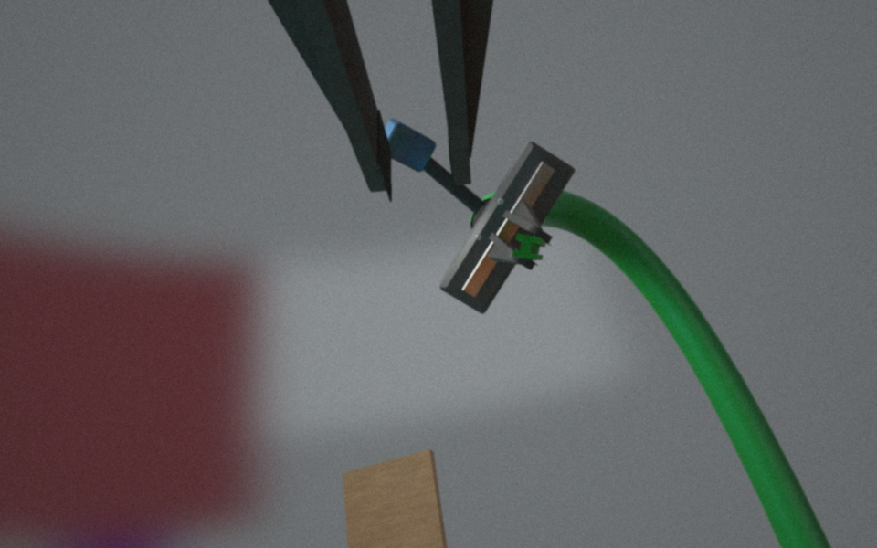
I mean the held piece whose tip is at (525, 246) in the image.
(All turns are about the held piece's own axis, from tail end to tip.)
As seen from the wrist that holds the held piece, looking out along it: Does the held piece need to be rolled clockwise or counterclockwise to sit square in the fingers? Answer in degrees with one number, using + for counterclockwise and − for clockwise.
20.2

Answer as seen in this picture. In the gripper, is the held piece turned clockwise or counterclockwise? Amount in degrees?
Counterclockwise, 20.2°

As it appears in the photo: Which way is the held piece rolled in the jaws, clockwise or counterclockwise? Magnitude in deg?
Counterclockwise, 20.2°
